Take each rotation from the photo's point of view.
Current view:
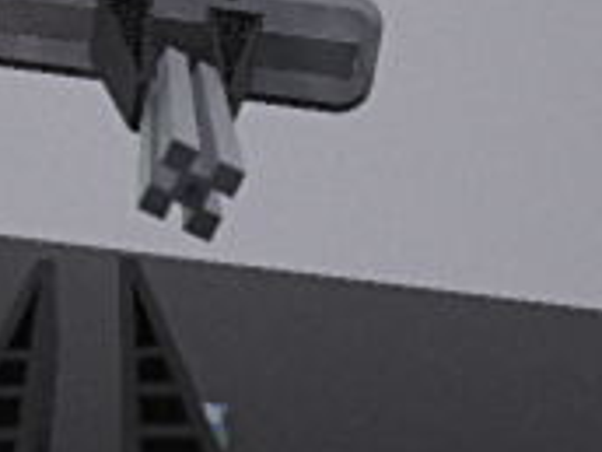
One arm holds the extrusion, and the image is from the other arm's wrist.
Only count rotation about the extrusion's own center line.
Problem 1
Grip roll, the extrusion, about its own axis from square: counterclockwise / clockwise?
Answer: clockwise
